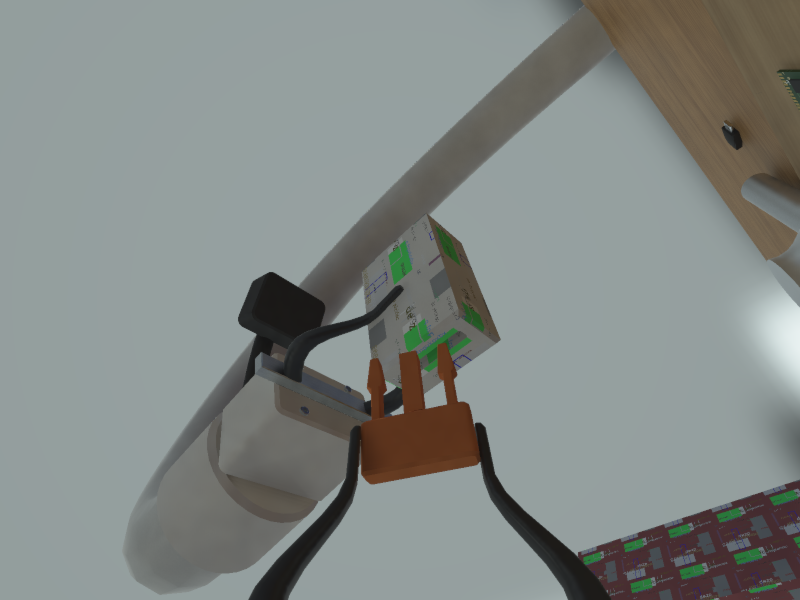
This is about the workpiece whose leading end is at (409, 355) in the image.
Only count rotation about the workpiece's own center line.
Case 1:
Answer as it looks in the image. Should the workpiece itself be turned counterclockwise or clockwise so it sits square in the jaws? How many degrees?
Clockwise, 14°
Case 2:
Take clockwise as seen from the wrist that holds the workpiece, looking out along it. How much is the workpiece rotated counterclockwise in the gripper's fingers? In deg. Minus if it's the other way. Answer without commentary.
14
